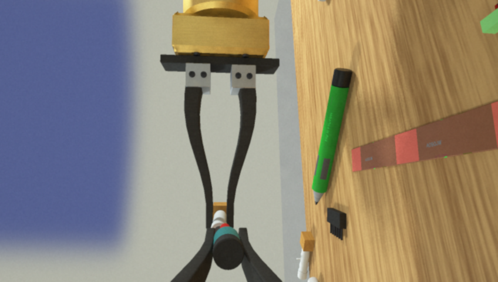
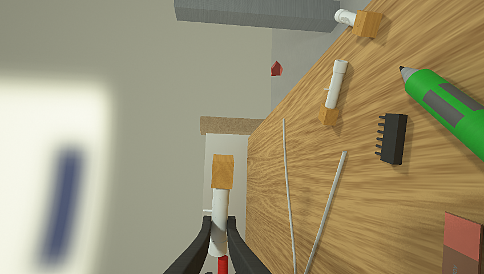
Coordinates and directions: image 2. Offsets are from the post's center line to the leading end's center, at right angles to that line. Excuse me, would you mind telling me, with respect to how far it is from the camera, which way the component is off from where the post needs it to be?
Too far from the camera
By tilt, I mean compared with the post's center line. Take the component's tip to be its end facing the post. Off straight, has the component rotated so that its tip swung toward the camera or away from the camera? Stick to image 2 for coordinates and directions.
Away from the camera
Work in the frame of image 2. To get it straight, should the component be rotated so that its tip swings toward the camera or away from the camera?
Toward the camera
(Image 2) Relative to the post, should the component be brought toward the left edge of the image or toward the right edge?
It should be brought toward the right edge.
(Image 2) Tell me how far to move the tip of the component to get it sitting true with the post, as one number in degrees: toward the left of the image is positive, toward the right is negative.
-2°
